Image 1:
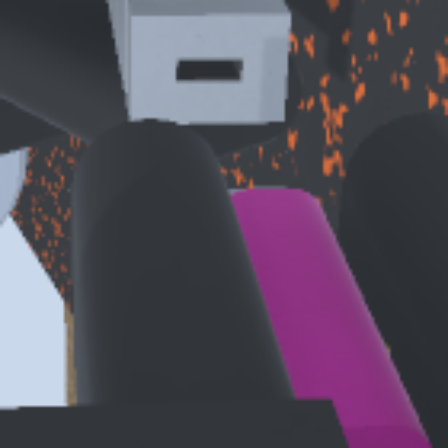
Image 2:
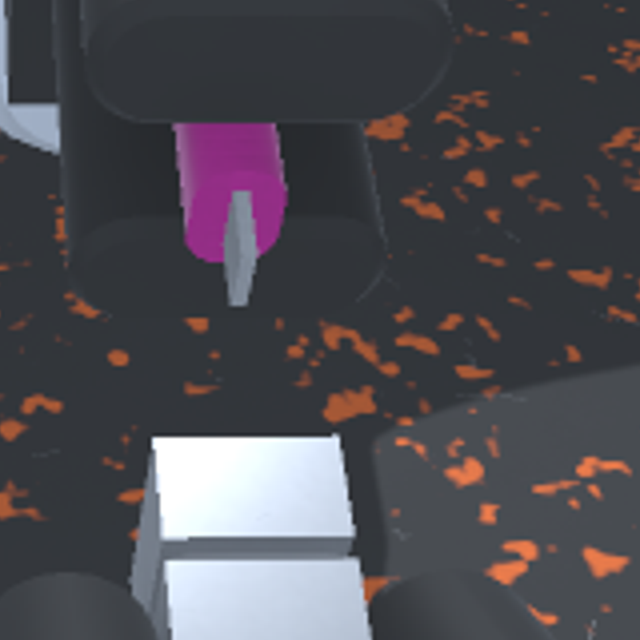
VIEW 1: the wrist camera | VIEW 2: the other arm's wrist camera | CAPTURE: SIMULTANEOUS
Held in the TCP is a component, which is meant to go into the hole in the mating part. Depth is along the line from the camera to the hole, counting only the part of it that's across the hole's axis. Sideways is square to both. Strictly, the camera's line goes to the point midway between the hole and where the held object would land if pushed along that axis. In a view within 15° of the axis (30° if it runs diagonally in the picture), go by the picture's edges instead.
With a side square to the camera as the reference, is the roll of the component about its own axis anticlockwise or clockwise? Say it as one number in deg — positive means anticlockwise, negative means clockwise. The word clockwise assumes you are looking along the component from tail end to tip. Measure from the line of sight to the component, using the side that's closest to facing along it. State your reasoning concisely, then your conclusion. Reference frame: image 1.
Across its tip, its midline runs from (223, 194) to (286, 193)
Square to the camera, that would run from (225, 204) to (285, 182)
So it's rolled about 21° clockwise
Answer: -21
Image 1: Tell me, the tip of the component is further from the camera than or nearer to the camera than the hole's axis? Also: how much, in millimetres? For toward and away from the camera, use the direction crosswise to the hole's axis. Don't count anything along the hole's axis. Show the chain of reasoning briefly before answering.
Image 1: tip at (255, 193), hole at (209, 70)
Image 2: tip at (243, 281), hole at (228, 511)
Let g be the gap along the axis, d the offset away from image 1's camera, and s the offset to the right in image 1
s ≈ 0.1 mm
In image 1 it looks 9.6 mm out along the axis: 0.36 g + 0.93 d = 9.6
In image 2 it looks 14.2 mm out along the axis: 0.82 g - 0.31 d - 0.49 s = 14.2
Solving: g = 18.6 mm, d = 3.1 mm
Answer: further, 3.1 mm
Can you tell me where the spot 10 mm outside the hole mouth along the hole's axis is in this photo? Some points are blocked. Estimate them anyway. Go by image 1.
(225, 114)
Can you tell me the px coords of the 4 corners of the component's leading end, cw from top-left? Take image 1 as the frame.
(224, 188), (286, 186), (286, 199), (223, 200)
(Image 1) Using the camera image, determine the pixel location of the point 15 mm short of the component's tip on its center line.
(292, 295)
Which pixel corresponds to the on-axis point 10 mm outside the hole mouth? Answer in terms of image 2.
(212, 375)
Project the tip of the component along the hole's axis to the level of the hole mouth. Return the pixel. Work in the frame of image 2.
(275, 523)
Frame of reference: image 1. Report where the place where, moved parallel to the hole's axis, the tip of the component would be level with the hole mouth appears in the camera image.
(221, 101)
